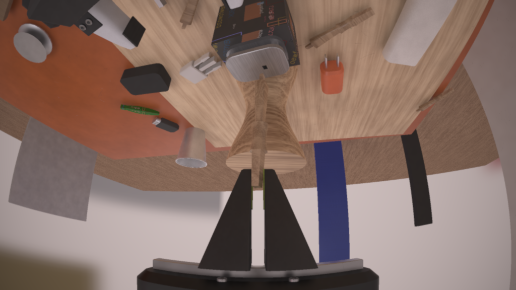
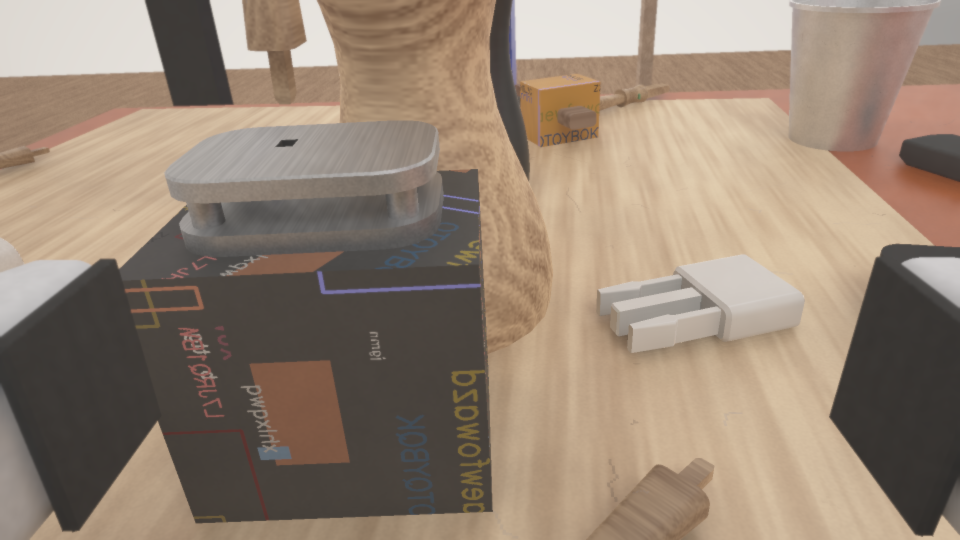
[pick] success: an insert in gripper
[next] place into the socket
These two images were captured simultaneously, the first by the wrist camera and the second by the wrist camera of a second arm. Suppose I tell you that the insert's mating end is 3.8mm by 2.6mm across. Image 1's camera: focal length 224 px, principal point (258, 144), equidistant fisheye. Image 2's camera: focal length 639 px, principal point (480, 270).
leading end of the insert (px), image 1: (262, 74)
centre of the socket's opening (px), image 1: (264, 67)
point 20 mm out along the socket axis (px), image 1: (265, 89)
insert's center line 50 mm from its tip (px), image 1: (259, 141)
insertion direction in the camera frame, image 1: [0.01, -0.93, 0.38]
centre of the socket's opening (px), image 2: (286, 143)
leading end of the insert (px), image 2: (286, 102)
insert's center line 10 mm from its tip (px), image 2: (277, 38)
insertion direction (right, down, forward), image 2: [0.05, 0.88, 0.47]
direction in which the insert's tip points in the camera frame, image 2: [0.01, 0.88, 0.47]
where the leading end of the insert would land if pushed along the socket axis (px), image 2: (294, 144)
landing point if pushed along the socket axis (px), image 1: (262, 66)
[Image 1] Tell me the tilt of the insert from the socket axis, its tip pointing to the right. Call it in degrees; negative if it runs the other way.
2
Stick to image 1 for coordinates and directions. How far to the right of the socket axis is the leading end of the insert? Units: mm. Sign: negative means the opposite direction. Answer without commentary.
-1.9
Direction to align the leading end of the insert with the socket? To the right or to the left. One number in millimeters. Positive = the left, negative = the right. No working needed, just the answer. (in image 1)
-1.9
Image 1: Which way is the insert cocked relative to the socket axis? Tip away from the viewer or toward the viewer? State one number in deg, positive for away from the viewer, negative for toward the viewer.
-1
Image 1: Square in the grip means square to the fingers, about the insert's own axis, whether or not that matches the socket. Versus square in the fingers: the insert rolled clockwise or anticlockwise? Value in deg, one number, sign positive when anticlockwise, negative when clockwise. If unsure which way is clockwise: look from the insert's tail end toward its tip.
19
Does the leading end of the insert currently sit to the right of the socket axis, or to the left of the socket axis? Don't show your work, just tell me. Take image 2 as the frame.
right
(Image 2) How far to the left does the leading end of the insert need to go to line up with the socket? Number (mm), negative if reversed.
1.3
